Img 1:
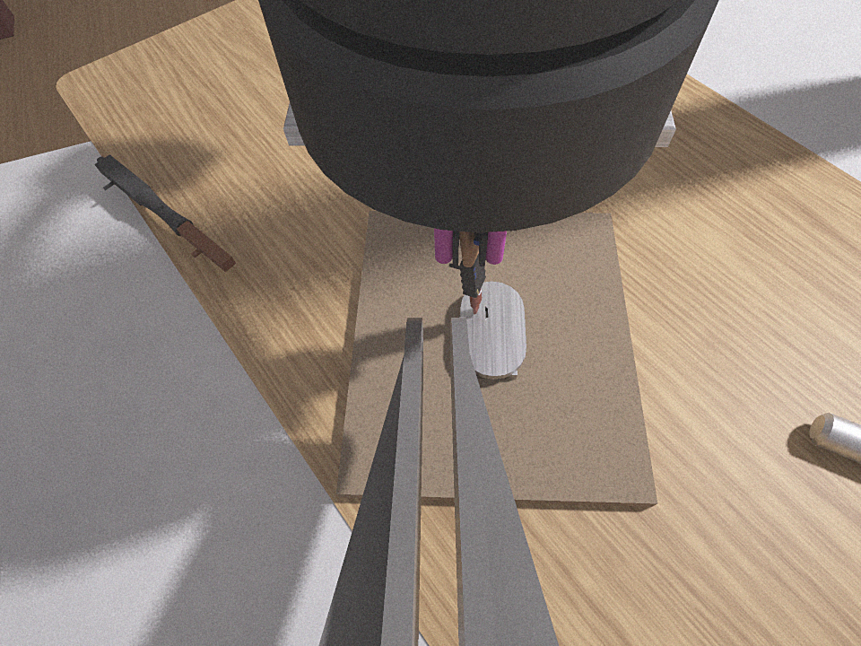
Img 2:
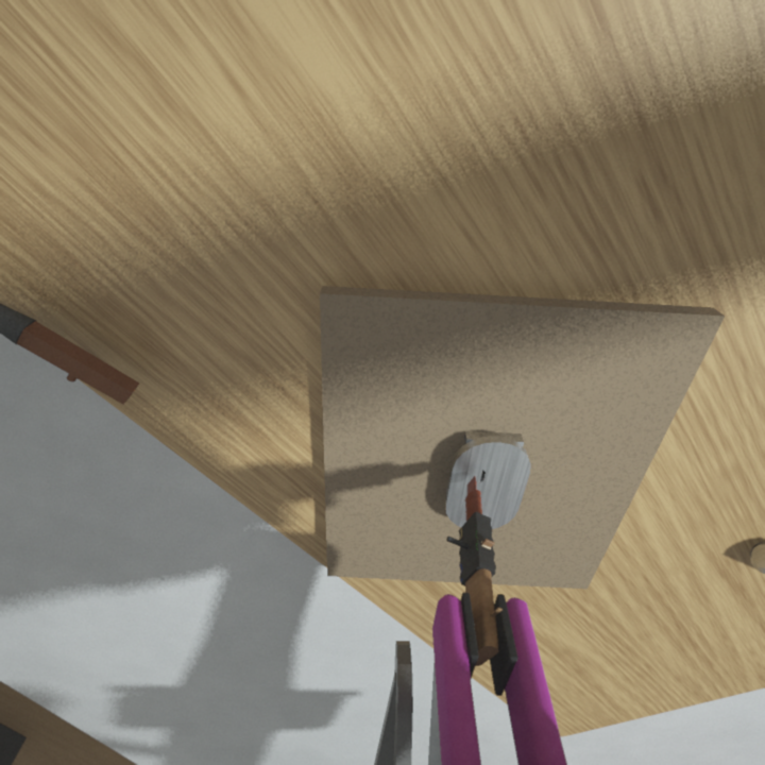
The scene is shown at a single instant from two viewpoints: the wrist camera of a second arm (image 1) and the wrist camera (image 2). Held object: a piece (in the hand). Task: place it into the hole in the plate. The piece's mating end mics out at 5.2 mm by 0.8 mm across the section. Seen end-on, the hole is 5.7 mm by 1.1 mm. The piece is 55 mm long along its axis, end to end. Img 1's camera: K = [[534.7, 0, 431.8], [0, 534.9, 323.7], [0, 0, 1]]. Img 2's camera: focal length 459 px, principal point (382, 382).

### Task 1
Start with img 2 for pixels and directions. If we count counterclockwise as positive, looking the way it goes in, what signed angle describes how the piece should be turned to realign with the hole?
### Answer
21°

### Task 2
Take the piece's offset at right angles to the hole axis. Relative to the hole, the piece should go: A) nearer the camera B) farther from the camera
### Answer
B

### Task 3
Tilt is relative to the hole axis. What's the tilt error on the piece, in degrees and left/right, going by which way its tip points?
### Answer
5° right

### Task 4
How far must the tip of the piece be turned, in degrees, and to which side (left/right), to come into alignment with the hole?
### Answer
5 degrees, left

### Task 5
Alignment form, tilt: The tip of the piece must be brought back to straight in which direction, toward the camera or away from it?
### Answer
The tip must be brought back 2° toward the camera.

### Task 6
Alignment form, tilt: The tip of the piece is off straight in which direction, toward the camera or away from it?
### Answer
The tip is off straight by 2° away from the camera.

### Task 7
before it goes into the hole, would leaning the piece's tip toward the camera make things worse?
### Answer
no

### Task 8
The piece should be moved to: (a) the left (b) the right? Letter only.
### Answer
b

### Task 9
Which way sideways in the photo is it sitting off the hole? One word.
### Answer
left

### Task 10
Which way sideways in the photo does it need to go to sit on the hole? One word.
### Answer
right
